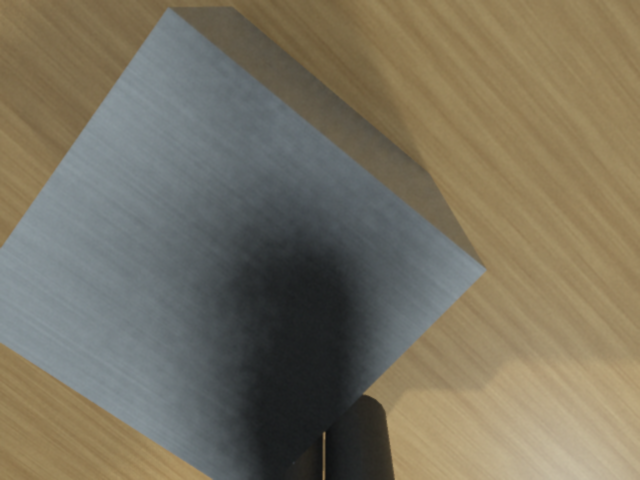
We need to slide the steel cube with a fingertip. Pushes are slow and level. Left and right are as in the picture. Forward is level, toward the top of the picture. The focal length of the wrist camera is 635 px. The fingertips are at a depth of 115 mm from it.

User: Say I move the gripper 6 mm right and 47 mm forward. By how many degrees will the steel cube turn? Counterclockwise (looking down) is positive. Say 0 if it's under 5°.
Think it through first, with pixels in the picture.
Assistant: The push goes from (324, 443) to (363, 192).
In the picture, it goes mostly up.
The center of mass is at (241, 229). Projected to the push's height, it's at (246, 214).
The push's line passes right of the center of mass.
Pushing up, right of the center of mass, turns it counterclockwise.
Answer: 32

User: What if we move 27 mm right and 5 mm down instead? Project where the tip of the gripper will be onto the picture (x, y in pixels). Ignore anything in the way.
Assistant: (467, 427)

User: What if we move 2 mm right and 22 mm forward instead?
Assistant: (338, 336)
